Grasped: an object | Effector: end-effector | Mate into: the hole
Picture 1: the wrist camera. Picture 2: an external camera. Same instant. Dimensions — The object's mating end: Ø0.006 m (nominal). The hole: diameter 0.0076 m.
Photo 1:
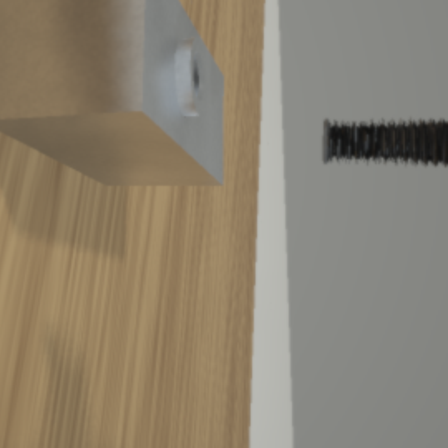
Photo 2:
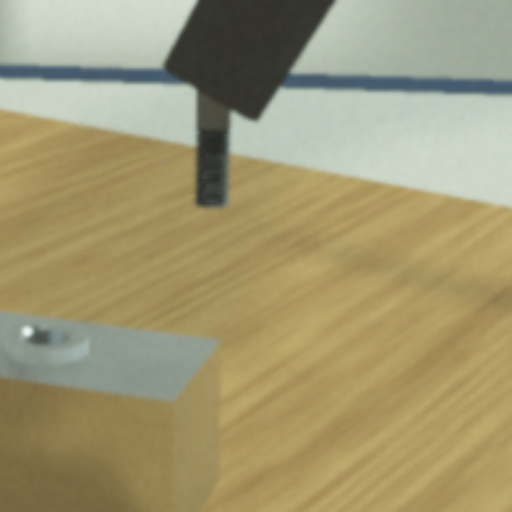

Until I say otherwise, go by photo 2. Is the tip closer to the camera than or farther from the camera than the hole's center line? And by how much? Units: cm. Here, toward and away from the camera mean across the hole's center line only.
Farther, 0.85 cm
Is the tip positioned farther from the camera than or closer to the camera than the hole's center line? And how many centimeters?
Farther, 0.85 cm
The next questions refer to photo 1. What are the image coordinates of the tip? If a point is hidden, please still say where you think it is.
(323, 141)
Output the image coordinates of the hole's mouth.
(198, 76)
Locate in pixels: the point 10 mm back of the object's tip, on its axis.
(422, 142)
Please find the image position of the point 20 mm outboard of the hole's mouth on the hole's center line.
(333, 65)
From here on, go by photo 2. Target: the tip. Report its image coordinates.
(211, 204)
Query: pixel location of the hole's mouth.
(47, 334)
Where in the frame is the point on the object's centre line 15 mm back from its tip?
(213, 114)
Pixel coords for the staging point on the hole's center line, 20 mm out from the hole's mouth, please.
(44, 217)
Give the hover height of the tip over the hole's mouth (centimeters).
1.94 cm
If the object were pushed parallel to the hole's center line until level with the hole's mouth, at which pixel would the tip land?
(210, 314)
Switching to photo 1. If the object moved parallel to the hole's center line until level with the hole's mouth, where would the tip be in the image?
(165, 146)
